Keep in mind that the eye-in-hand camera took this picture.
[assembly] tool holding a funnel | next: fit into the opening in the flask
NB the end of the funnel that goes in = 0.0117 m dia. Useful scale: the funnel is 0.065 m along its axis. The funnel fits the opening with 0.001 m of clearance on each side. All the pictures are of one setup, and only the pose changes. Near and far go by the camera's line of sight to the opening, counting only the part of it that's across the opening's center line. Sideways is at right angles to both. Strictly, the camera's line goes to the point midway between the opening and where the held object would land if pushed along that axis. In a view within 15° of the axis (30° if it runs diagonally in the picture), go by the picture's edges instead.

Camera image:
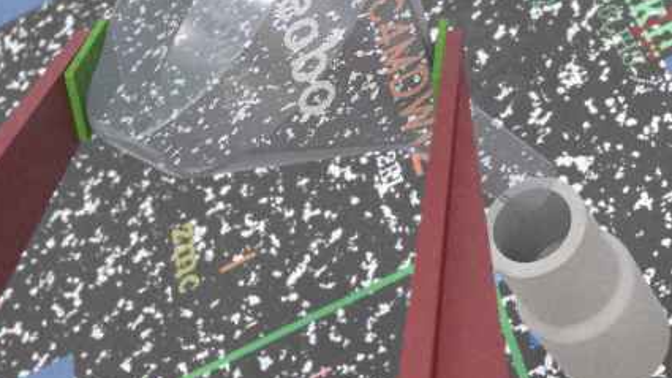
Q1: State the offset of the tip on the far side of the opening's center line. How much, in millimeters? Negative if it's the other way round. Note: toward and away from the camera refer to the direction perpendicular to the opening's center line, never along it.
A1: 2.0

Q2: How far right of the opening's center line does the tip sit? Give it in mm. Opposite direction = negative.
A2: 3.8

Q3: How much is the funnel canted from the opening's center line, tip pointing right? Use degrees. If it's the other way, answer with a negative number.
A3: 18
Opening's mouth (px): (531, 224)
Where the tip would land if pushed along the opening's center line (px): (545, 203)

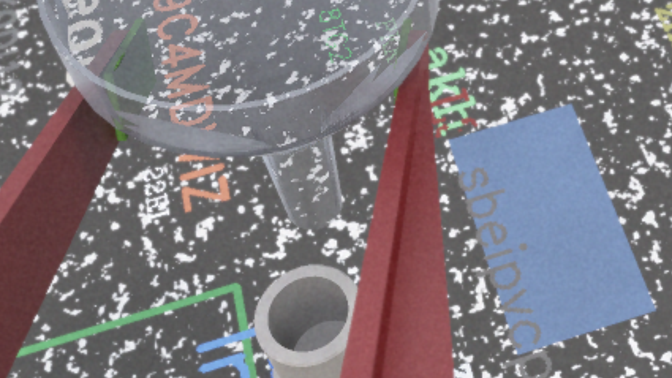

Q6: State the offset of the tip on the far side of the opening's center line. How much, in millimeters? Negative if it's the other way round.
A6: 12.5

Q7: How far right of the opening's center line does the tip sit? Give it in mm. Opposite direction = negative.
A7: 8.4

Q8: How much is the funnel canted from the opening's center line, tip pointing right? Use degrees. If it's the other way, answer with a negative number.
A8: -3
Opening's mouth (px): (308, 313)
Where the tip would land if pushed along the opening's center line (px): (326, 234)

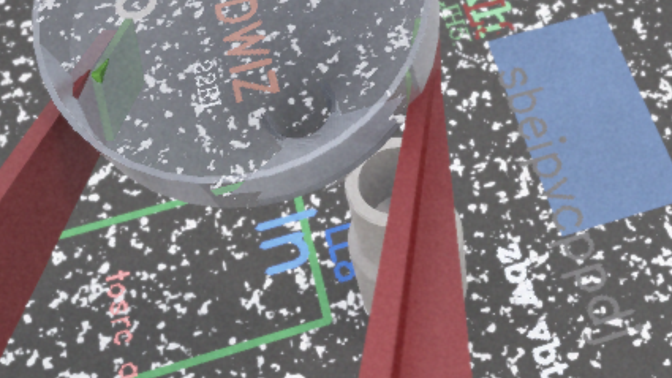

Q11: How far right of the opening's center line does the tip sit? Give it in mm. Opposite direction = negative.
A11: -10.7

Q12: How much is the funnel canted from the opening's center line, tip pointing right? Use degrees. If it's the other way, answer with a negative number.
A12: 5
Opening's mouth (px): (395, 180)
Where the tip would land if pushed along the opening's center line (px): (336, 188)

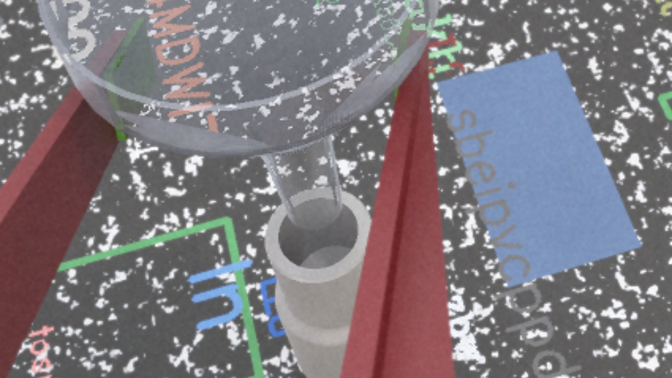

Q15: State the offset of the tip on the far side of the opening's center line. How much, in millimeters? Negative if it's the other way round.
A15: 2.0

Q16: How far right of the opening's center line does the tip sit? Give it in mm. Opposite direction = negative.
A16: 0.7

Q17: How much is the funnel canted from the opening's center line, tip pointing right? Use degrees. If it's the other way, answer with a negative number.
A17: 0
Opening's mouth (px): (318, 232)
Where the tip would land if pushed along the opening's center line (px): (319, 221)

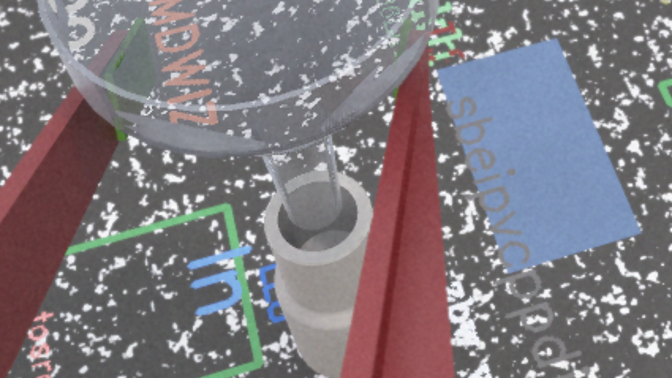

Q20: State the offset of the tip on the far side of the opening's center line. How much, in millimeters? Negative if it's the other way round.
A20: 0.0

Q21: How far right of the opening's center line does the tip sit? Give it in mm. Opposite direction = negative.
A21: 0.0

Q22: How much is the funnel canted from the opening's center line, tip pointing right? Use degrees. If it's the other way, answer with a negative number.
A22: 0
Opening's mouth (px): (317, 215)
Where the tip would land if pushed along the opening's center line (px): (317, 215)

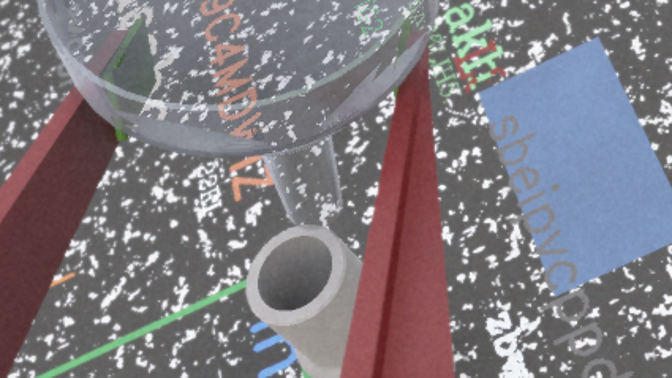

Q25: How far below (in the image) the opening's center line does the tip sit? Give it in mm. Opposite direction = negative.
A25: -10.1

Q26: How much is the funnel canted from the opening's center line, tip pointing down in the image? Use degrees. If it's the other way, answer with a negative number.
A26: 13
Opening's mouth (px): (294, 272)
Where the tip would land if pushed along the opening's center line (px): (324, 216)

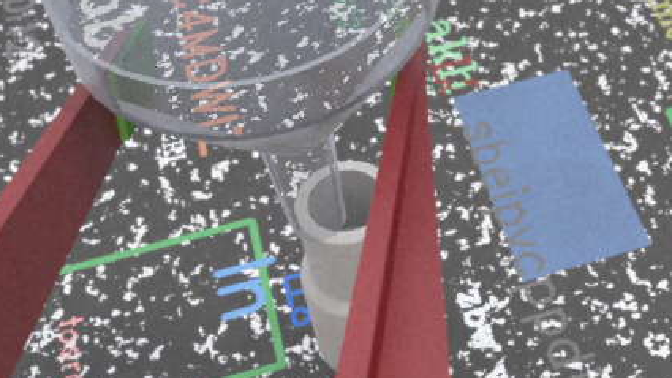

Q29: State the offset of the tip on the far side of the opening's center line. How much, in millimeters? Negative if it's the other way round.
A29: -10.3

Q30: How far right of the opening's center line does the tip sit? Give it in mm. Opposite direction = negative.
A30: -5.2

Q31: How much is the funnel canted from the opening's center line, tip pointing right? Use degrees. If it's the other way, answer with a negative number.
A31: 1
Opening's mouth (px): (345, 200)
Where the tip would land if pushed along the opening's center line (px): (326, 253)

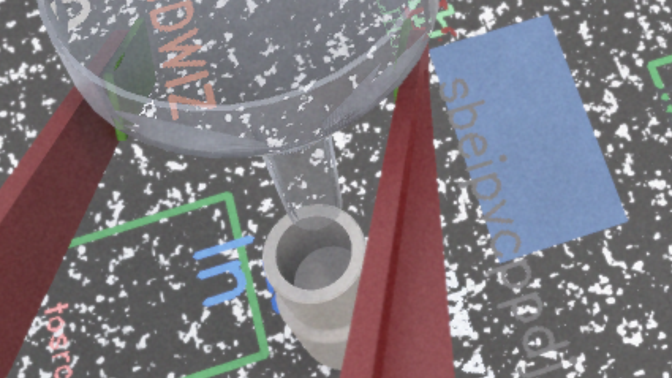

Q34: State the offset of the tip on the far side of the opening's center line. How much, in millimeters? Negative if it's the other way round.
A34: 1.8

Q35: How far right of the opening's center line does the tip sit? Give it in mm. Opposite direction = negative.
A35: 3.9

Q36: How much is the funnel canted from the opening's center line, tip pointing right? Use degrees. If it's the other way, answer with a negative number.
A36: -5
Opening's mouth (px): (313, 252)
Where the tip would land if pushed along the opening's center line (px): (328, 233)
